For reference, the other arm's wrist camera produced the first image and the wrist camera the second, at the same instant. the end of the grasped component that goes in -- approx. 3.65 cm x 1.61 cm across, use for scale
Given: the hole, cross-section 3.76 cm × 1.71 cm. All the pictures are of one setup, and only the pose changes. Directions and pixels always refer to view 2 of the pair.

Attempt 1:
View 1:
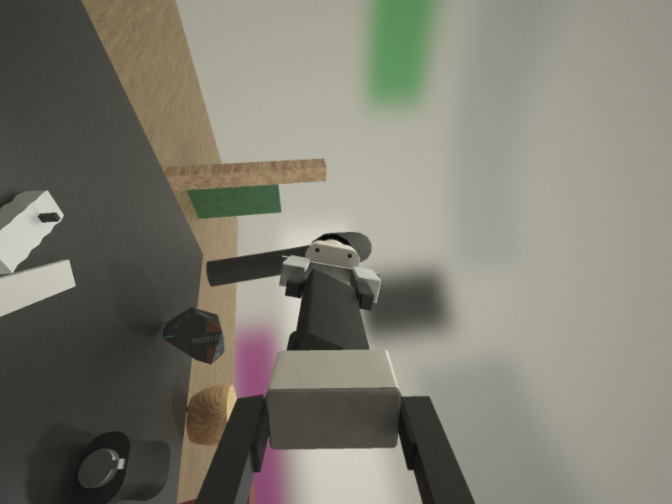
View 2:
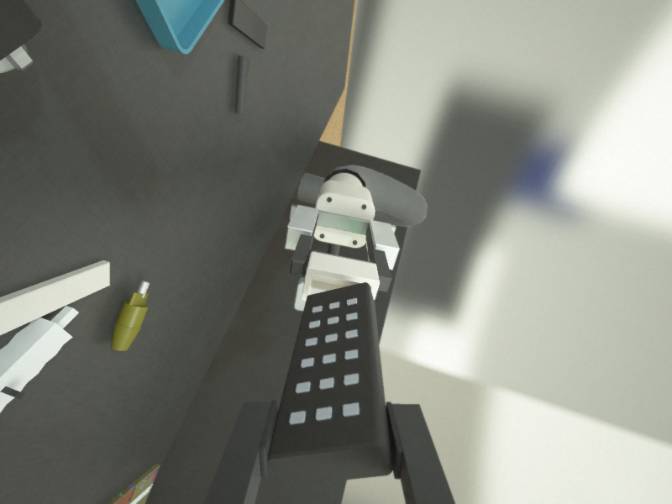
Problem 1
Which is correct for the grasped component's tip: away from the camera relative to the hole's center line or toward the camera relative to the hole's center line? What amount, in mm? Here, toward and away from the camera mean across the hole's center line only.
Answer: Toward, 3.8 mm

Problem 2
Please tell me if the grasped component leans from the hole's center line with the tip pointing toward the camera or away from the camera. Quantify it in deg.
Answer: 0°

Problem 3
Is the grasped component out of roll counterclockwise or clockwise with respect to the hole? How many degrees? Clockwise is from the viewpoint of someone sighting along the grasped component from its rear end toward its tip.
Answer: Counterclockwise, 28°

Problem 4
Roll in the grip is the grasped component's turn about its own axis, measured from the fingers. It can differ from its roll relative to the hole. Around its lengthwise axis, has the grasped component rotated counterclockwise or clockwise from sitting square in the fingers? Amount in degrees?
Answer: Counterclockwise, 18°

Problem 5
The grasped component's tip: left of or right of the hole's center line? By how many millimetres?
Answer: Right, 0.7 mm

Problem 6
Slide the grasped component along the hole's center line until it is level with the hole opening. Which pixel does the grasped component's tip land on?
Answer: (341,286)

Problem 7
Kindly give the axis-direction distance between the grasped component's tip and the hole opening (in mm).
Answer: 14.5 mm

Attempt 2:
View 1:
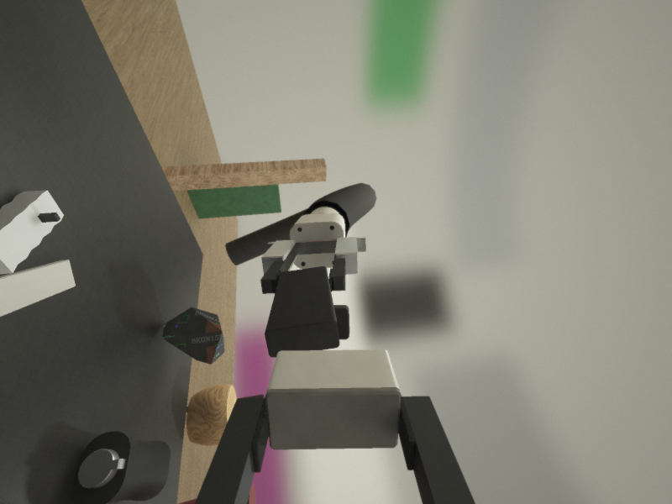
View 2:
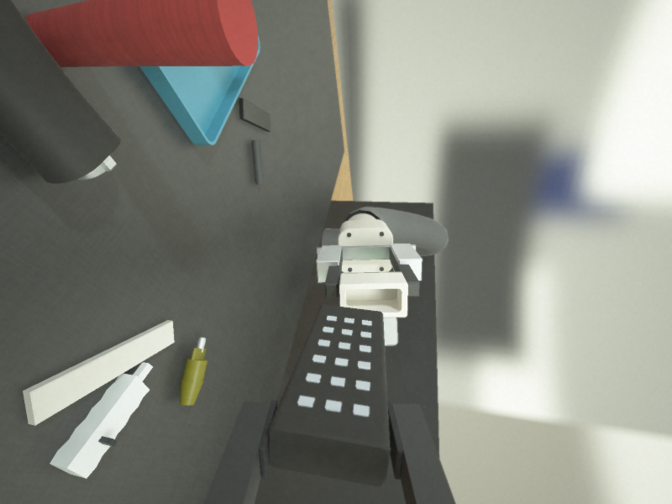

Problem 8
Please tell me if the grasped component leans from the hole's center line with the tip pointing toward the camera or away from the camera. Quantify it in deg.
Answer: Away, 1°

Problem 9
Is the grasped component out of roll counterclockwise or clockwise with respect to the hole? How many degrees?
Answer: Clockwise, 6°

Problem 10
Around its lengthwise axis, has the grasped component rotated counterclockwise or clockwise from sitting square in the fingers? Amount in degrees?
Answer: Clockwise, 3°

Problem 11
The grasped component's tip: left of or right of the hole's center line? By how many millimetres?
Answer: Left, 14.9 mm

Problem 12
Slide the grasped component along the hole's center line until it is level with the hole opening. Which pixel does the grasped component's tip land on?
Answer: (350,300)

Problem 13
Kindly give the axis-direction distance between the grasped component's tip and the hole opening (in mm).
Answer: 27.1 mm

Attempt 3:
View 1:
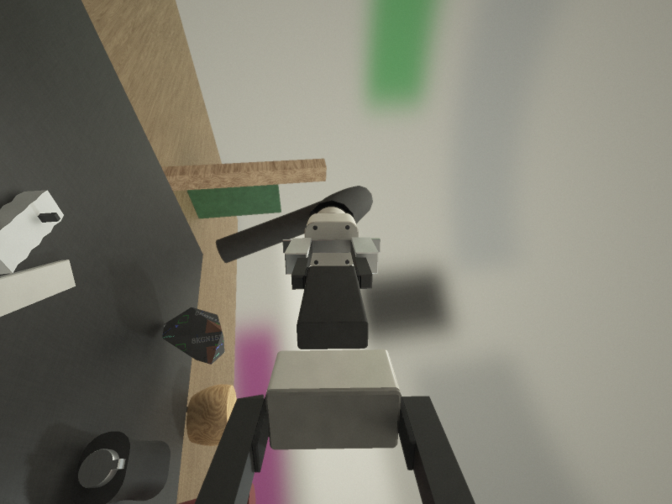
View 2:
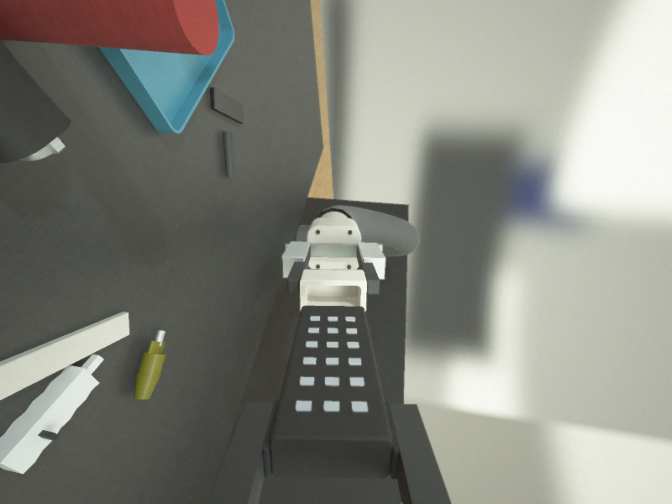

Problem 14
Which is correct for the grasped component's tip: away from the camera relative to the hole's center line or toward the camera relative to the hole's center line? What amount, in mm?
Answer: 0.0 mm

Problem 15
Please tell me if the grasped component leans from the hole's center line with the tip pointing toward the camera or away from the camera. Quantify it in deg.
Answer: 0°

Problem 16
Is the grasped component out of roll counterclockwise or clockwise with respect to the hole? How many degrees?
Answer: 0°

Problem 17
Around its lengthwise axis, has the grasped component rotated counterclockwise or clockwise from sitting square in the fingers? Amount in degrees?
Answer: 0°

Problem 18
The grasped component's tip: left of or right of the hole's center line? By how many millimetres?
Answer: 0.0 mm

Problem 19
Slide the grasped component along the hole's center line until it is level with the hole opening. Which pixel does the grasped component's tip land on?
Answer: (333,297)

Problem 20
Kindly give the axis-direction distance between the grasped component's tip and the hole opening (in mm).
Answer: 29.4 mm

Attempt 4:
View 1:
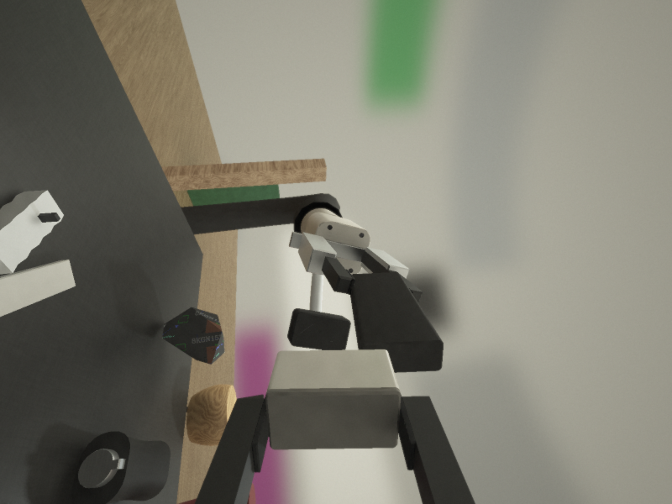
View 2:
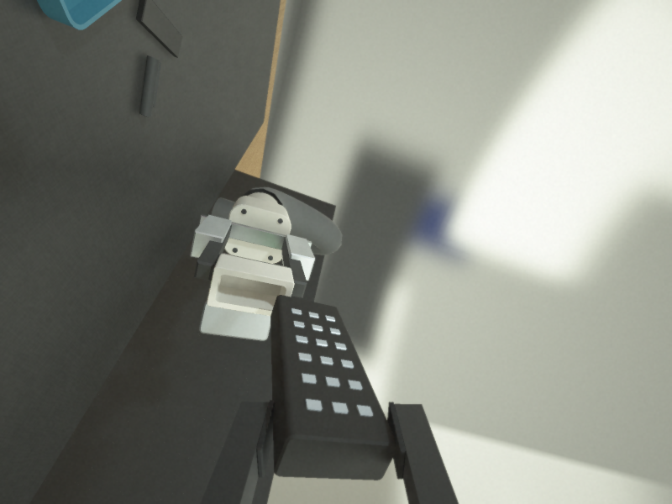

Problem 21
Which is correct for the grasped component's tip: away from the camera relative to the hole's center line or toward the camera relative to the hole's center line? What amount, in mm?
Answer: Away, 10.5 mm

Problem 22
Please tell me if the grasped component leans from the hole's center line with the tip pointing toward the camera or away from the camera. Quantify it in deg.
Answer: 0°

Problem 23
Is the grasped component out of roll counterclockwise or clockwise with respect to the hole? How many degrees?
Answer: Clockwise, 2°

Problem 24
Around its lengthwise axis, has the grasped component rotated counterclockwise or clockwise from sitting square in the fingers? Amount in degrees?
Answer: Clockwise, 19°

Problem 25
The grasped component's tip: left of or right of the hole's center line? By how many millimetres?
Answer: Right, 29.0 mm

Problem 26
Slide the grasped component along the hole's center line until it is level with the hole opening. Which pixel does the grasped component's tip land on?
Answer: (302,305)

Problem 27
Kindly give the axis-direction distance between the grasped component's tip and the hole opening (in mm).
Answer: 9.1 mm

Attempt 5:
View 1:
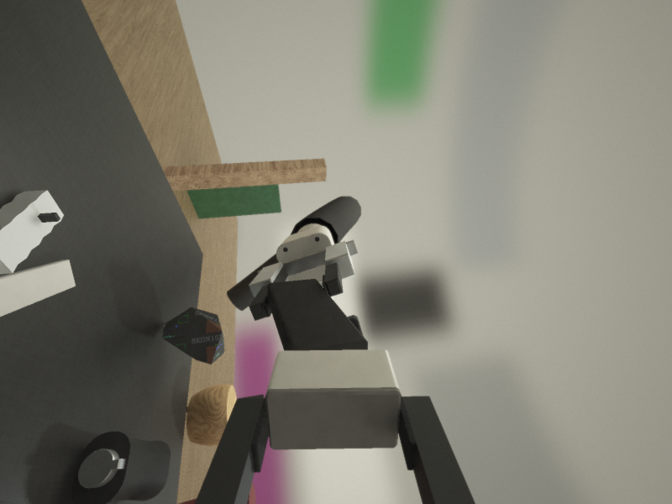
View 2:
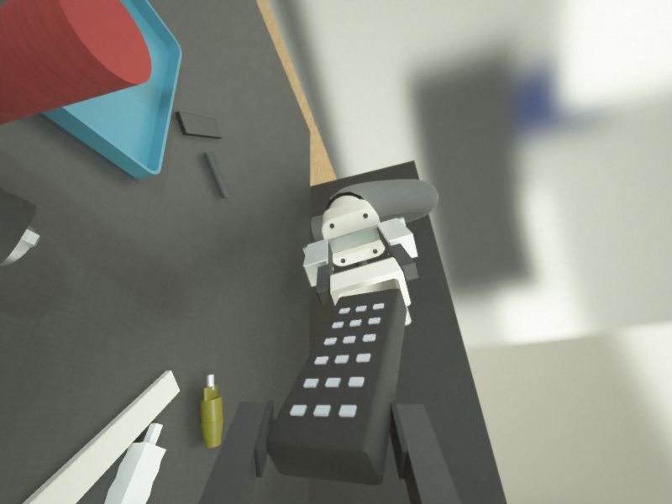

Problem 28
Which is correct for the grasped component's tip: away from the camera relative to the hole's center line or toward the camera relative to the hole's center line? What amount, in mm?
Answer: Toward, 3.6 mm

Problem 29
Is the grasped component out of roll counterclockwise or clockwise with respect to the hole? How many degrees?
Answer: Counterclockwise, 2°

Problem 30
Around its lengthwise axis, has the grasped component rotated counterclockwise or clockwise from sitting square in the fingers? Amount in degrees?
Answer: Counterclockwise, 21°

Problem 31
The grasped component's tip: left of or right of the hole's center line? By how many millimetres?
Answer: Left, 0.3 mm

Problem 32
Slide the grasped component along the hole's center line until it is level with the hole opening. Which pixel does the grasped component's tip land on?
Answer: (368,293)

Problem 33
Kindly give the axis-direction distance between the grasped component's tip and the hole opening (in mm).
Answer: 13.9 mm

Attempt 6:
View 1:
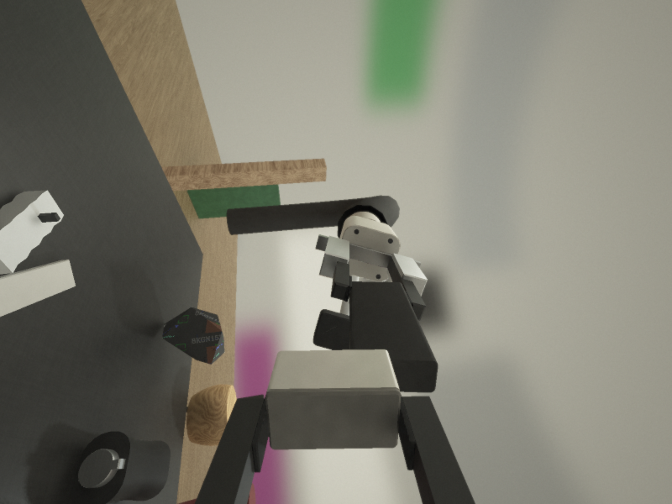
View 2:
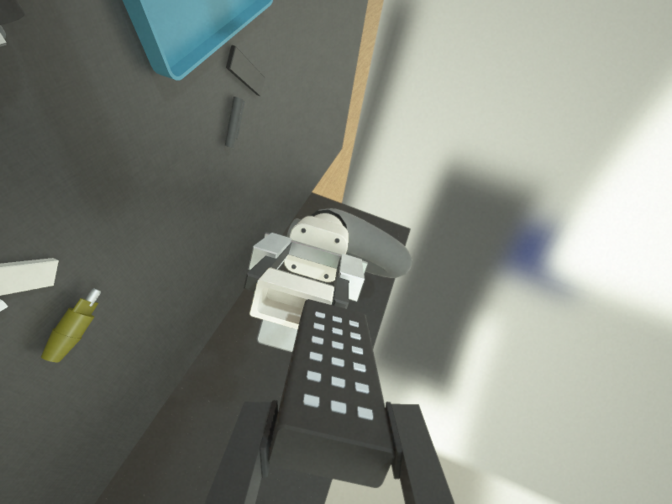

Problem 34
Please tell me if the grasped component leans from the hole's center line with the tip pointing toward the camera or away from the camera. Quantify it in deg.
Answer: 0°

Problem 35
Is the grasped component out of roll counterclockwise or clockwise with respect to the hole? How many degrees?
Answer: 0°

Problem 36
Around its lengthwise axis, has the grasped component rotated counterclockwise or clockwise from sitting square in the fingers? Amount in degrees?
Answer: Clockwise, 15°

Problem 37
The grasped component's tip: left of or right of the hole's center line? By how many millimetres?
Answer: Right, 25.5 mm

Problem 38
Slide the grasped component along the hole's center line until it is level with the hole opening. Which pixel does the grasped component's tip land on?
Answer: (332,316)

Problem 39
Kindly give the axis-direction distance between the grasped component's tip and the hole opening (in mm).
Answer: 1.1 mm
